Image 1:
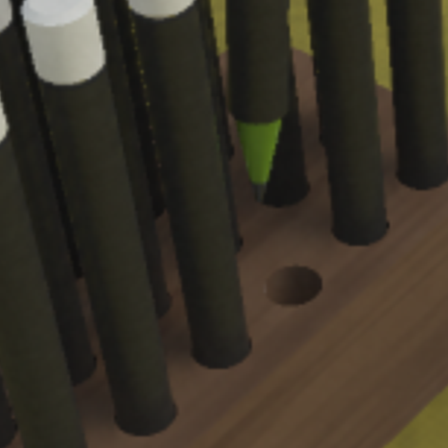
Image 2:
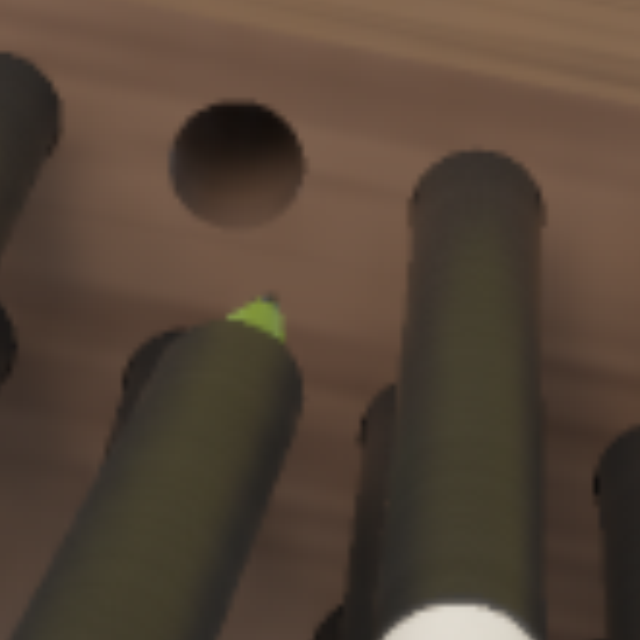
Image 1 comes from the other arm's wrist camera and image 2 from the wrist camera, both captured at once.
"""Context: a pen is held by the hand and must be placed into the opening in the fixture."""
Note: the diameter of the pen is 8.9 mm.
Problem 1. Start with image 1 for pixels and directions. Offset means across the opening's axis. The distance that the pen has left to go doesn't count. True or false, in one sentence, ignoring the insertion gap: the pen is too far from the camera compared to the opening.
False, it is not too far from the camera.

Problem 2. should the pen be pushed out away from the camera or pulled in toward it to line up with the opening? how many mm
pushed out away from the camera, 2.5 mm

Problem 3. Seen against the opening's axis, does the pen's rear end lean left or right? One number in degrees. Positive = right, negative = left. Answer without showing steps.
5.8

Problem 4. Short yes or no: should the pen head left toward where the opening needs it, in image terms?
No

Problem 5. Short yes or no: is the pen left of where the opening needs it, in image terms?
Yes
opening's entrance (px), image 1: (292, 285)
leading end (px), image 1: (258, 200)
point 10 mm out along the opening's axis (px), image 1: (286, 239)
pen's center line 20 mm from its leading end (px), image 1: (258, 94)
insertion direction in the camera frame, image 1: [0.08, 0.71, 0.70]
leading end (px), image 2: (270, 299)
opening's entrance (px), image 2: (236, 165)
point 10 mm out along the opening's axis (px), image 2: (223, 217)
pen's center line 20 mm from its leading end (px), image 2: (221, 407)
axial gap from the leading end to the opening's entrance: 20.6 mm
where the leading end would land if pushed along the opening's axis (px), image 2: (293, 186)
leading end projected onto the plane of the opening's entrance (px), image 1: (272, 298)

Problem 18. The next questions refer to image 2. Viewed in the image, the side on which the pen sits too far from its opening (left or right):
Right

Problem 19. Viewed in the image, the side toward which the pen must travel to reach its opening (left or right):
Left
